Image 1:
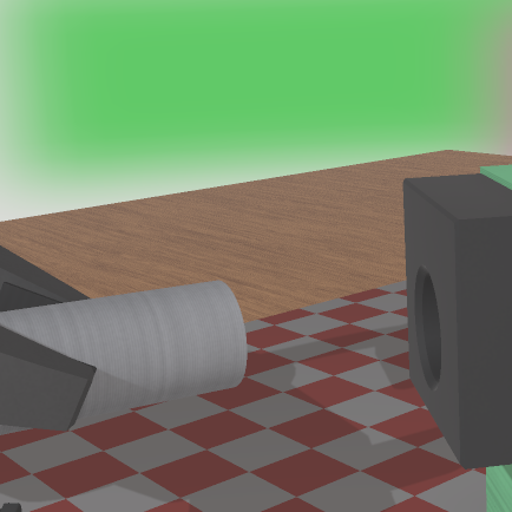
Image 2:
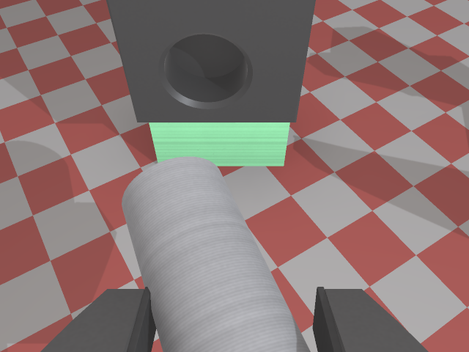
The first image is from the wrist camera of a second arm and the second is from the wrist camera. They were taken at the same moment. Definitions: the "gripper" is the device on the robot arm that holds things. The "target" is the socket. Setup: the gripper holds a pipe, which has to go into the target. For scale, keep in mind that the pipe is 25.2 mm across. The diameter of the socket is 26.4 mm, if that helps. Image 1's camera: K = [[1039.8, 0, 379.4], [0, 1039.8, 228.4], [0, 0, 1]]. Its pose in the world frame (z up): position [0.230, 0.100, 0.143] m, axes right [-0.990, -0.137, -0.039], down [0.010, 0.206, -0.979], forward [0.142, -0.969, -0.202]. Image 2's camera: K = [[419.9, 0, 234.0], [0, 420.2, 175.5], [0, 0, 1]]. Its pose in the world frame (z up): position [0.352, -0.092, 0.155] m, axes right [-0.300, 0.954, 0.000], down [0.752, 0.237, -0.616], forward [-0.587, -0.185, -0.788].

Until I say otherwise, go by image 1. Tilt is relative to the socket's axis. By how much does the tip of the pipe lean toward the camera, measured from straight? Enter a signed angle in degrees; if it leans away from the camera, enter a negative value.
-21.5°

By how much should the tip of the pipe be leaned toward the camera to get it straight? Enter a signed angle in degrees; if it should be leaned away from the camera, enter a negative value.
21.5°

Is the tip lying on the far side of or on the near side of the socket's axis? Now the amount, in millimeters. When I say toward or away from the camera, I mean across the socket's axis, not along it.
5 mm to the far side

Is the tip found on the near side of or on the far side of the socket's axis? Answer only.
far side

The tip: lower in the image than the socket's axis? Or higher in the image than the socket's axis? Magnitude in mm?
3 mm higher

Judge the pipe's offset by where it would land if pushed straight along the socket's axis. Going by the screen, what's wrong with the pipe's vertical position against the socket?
It's high

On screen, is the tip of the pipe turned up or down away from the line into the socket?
up

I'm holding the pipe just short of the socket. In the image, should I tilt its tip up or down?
Down

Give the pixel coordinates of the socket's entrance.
(427, 327)

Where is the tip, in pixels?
(224, 333)

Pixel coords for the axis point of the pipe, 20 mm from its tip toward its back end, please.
(141, 348)

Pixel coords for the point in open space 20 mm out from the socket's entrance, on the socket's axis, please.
(342, 335)

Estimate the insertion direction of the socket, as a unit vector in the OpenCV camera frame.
[0.99, -0.07, 0.16]

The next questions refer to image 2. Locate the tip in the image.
(174, 194)

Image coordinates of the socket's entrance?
(205, 74)

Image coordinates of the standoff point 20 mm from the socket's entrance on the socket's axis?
(202, 119)

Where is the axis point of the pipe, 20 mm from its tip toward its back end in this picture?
(200, 262)

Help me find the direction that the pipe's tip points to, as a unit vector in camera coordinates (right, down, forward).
[-0.37, -0.71, 0.59]

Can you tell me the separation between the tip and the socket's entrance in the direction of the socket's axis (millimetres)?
47

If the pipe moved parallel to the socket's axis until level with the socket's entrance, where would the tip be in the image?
(187, 71)

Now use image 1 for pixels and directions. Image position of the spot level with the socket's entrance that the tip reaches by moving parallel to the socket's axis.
(422, 316)
